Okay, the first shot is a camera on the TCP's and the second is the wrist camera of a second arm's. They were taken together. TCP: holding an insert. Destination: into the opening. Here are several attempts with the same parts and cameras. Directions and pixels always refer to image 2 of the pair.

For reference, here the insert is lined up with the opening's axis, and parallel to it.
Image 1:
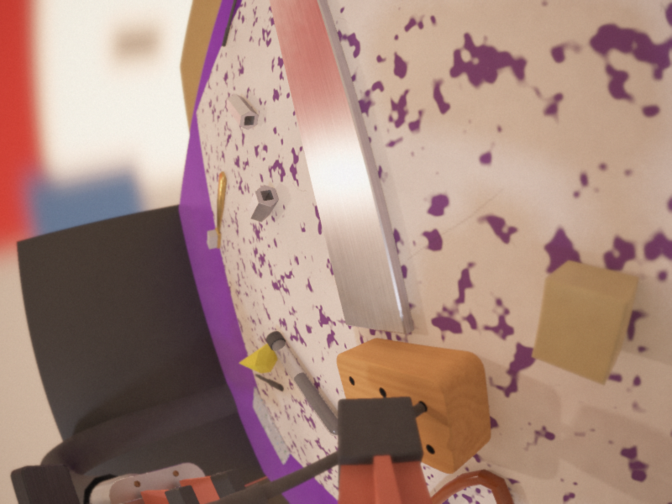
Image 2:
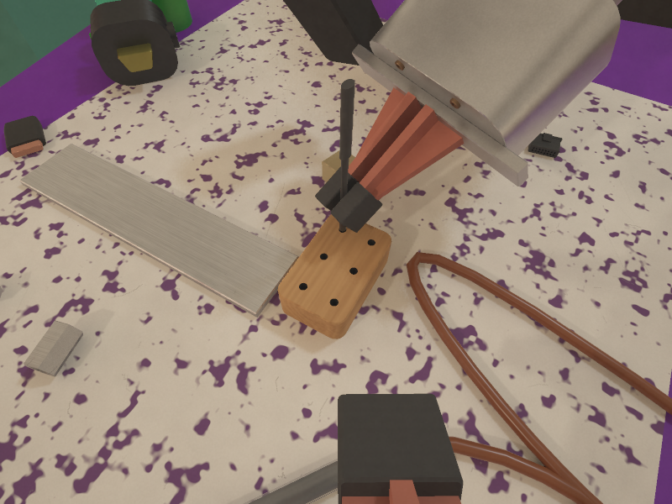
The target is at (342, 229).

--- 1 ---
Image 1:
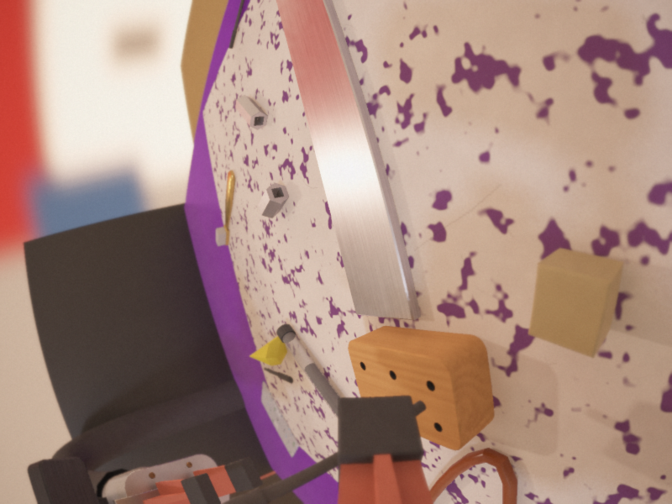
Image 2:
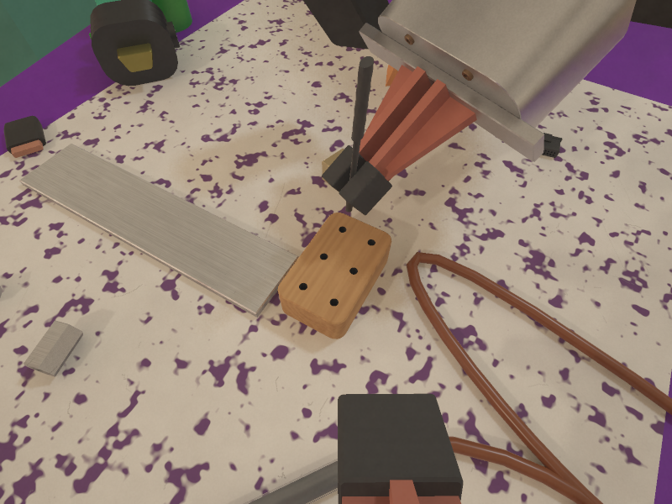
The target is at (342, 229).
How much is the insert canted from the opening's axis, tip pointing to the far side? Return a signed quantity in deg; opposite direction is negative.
5
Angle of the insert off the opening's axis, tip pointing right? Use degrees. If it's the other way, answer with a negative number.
-2
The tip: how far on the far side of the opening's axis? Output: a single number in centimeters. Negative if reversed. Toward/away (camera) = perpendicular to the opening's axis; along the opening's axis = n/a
0.6
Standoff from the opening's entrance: 1.0 cm

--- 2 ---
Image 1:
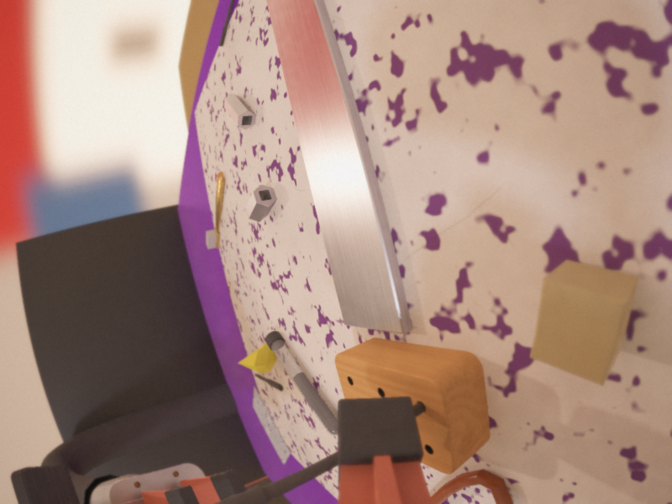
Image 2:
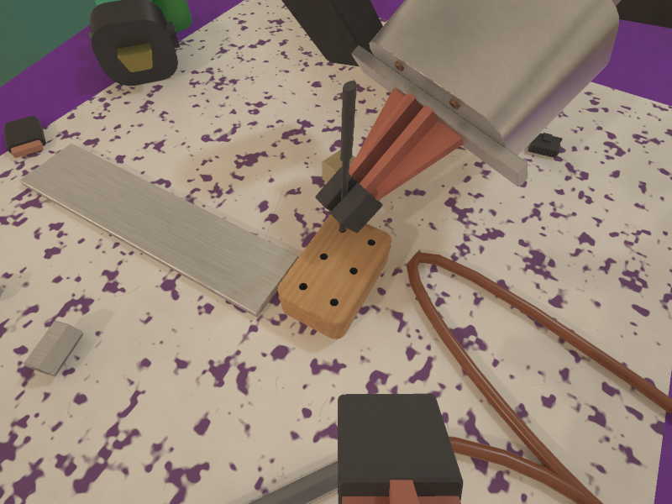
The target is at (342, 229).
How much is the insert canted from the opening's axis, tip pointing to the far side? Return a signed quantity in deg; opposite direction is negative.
0
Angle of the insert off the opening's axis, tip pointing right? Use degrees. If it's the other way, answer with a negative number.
0
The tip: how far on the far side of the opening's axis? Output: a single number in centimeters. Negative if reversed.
0.0
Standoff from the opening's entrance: 0.0 cm

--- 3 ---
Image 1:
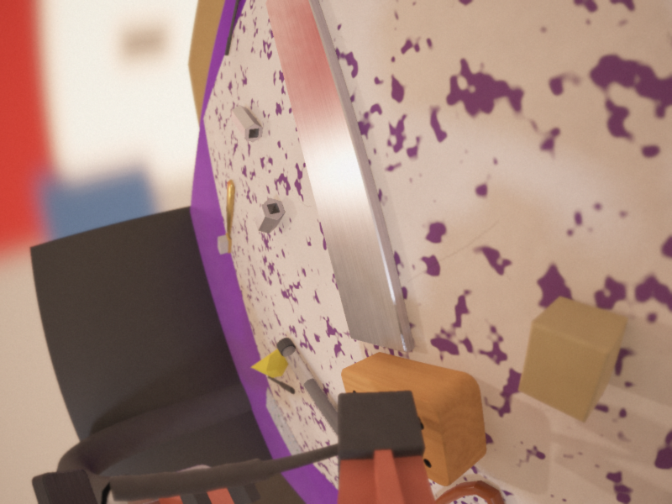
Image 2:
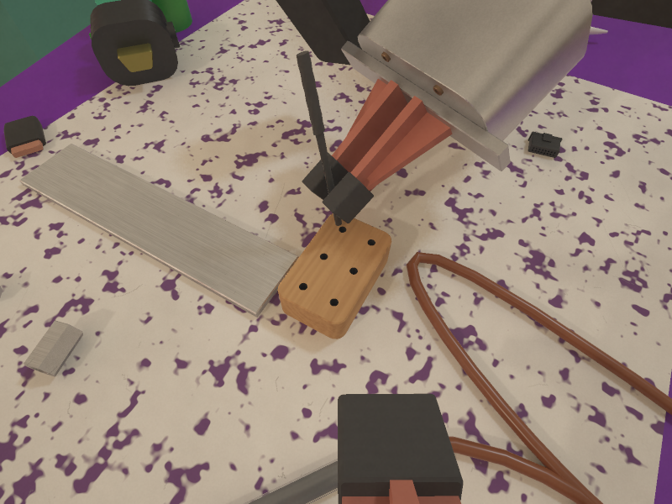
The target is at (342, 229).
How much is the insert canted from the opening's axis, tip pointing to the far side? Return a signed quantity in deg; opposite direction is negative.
-17
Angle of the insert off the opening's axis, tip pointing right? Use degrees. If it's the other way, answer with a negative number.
11
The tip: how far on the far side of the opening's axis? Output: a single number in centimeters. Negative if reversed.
0.3
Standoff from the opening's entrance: 0.2 cm

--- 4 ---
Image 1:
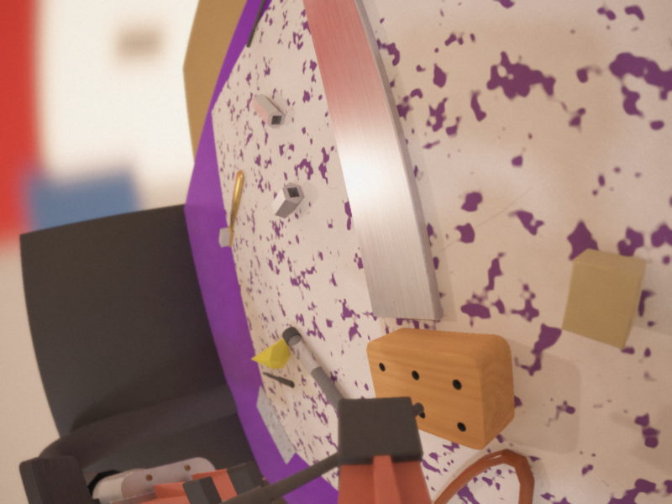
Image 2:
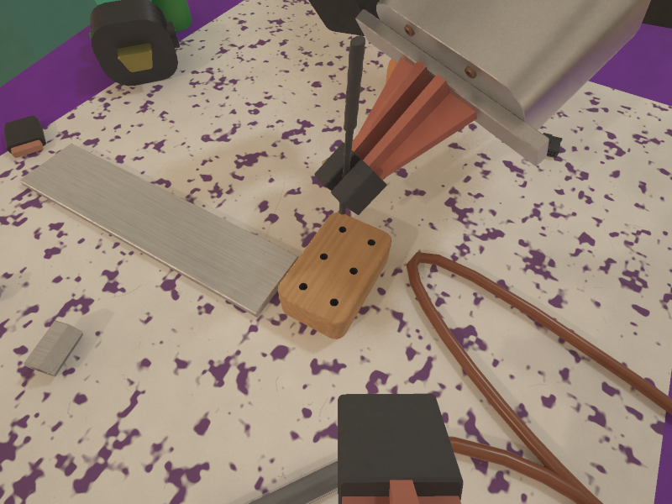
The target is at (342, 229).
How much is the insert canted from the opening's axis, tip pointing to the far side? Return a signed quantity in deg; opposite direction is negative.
-1
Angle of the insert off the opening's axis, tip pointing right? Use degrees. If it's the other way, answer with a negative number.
-2
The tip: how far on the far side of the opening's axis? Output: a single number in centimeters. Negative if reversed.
-0.1
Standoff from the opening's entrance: 1.7 cm
